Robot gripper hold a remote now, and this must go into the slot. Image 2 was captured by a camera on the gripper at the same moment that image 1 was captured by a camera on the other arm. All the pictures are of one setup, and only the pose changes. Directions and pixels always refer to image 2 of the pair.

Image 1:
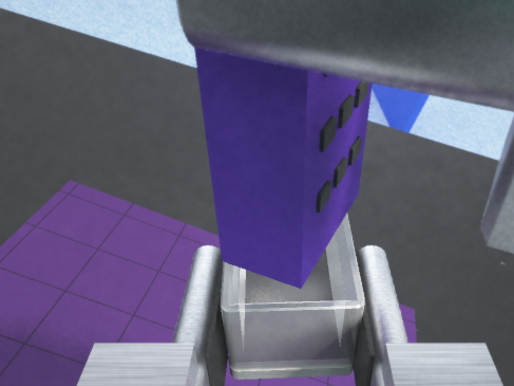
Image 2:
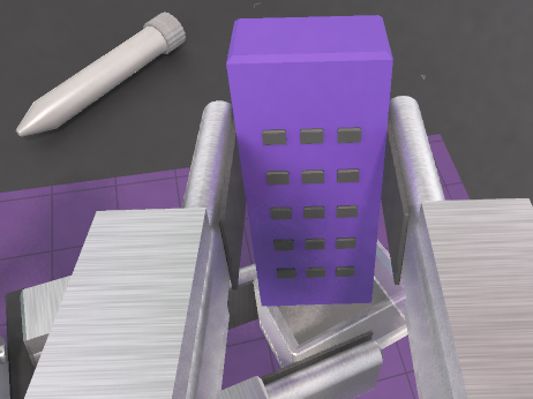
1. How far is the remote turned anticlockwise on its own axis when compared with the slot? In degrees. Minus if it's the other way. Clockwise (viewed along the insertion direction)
-27.6
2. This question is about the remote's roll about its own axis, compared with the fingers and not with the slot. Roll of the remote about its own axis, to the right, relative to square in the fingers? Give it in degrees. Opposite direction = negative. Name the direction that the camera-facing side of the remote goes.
0.0
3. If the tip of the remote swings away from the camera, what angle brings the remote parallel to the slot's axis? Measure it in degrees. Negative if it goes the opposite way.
0.0
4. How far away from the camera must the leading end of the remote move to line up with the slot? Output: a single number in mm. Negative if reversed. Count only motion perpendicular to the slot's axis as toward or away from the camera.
4.4
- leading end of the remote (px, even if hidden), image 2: (315, 281)
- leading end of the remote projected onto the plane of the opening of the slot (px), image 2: (316, 296)
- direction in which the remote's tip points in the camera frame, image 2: [0.01, 0.77, 0.64]

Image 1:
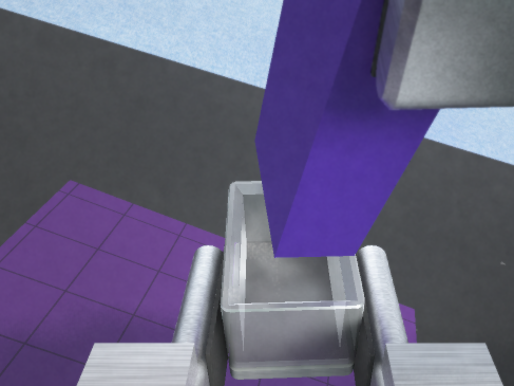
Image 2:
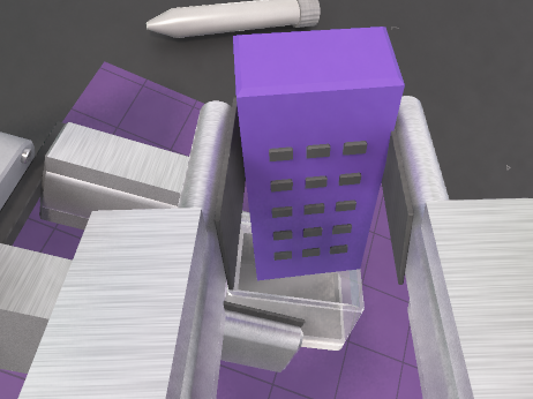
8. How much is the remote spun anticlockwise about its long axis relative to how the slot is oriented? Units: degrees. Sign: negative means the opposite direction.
8.0
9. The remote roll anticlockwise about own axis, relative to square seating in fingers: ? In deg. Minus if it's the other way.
6.1
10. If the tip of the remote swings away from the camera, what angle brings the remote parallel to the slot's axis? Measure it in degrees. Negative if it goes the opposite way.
-14.8
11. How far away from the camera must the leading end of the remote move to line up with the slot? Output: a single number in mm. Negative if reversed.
2.4
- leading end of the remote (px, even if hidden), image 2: (305, 251)
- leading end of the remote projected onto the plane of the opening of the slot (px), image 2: (297, 270)
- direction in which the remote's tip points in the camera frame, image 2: [-0.04, 0.63, 0.78]

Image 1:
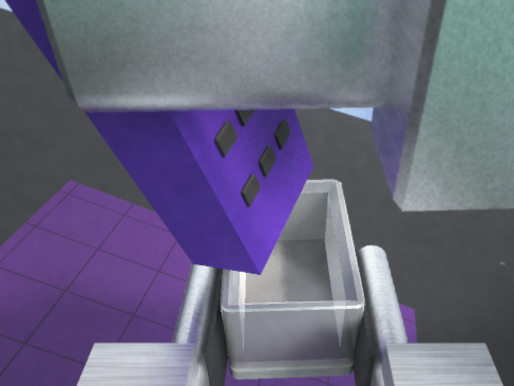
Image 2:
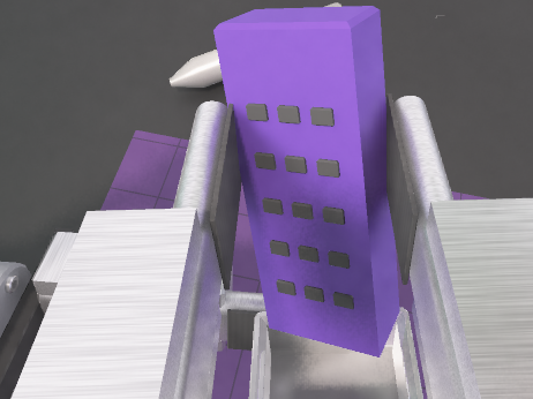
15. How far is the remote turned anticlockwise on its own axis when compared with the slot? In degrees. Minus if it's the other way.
-25.5
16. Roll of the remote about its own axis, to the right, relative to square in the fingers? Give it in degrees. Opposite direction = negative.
-26.3
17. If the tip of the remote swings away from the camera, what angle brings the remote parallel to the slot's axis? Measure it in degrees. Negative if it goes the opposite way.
16.8
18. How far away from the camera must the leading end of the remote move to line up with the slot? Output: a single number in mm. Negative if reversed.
-7.1
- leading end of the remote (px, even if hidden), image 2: (334, 323)
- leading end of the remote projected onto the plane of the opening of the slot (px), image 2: (334, 333)
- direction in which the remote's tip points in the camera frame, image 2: [0.11, 0.92, 0.38]

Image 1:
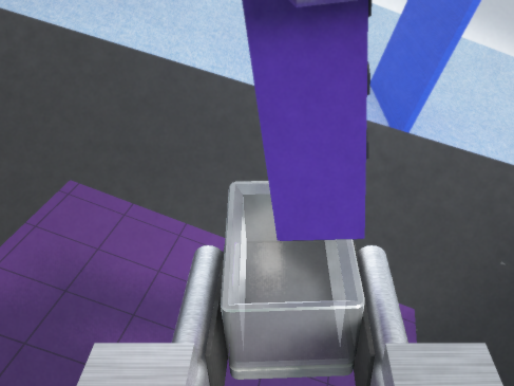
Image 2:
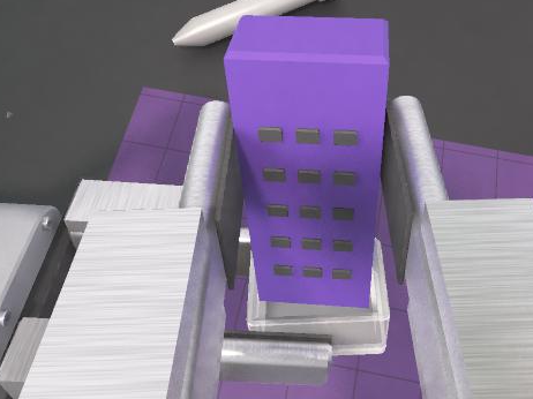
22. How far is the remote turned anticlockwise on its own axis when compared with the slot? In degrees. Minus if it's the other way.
-6.4
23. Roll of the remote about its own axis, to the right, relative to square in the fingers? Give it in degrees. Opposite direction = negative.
-6.4
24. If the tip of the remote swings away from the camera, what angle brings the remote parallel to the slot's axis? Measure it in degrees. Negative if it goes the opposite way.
5.5
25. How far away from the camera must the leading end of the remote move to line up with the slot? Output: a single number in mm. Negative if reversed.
7.3
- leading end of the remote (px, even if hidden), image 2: (316, 281)
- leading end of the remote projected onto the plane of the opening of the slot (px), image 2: (317, 299)
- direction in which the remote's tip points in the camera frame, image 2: [0.01, 0.77, 0.64]
